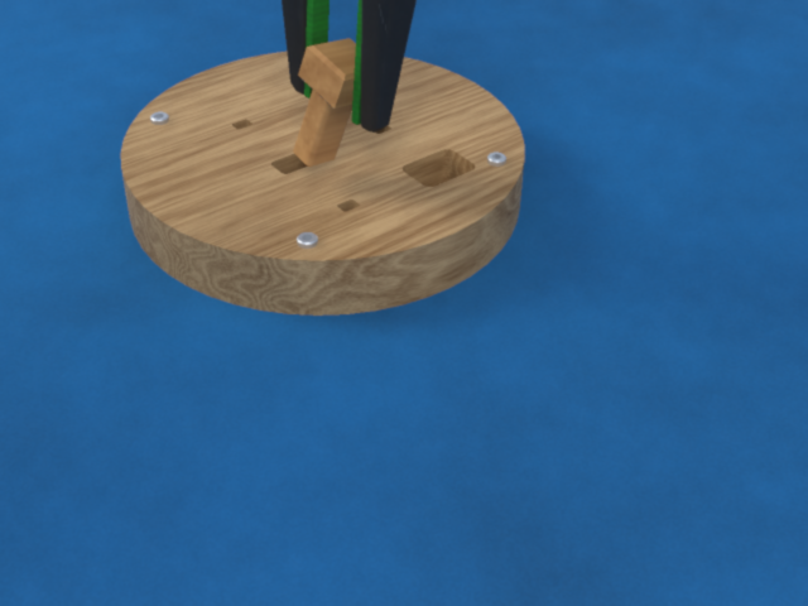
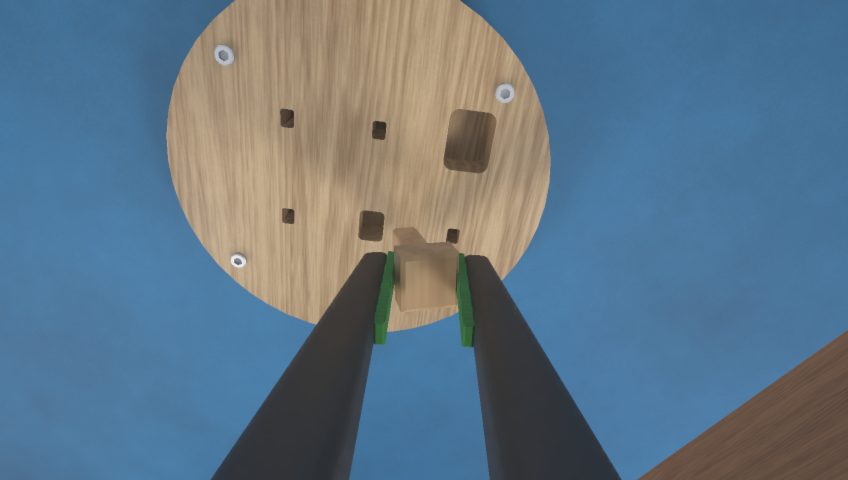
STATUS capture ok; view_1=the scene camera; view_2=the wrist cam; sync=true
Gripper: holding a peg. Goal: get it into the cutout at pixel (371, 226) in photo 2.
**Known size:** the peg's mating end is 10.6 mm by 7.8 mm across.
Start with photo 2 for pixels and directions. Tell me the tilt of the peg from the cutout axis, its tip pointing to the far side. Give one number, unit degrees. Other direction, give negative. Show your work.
Tip at [404, 243]
30 mm back along its center line: [428, 279]
If it were straight, that would be at [398, 299]
The difference has a component of 21.4 px to the near side
At about 3.29 px/mm, that's 21.4 / 3.29 = 6.5 mm
Its tail end leans asin(6.5 / 30) = 13° that way, so its tip points to the far side
So: 13
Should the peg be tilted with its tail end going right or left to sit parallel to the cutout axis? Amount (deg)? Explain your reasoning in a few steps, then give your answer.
Tip at [404, 243]
30 mm back along its center line: [428, 279]
If it were straight, that would be at [398, 299]
The difference has a component of 25.7 px right
At about 3.93 px/mm, that's 25.7 / 3.93 = 6.5 mm
Its tail end leans asin(6.5 / 30) = 13° that way, so its tip points left
So: Left, 13°
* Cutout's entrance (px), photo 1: [292, 162]
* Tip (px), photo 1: [313, 156]
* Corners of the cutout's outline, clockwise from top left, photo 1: [268, 163], [300, 150], [316, 162], [284, 175]
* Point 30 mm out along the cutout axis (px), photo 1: [287, 66]
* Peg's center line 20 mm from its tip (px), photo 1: [333, 96]
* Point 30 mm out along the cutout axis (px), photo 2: [358, 276]
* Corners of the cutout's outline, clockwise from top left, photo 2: [359, 209], [384, 212], [382, 242], [357, 239]
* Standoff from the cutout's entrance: 8.0 mm
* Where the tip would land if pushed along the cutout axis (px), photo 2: [405, 231]
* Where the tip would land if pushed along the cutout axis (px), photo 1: [314, 180]
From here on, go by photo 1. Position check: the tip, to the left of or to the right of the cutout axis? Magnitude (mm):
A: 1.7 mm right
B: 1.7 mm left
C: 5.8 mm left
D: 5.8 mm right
D
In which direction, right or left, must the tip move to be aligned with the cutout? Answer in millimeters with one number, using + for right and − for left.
-5.8
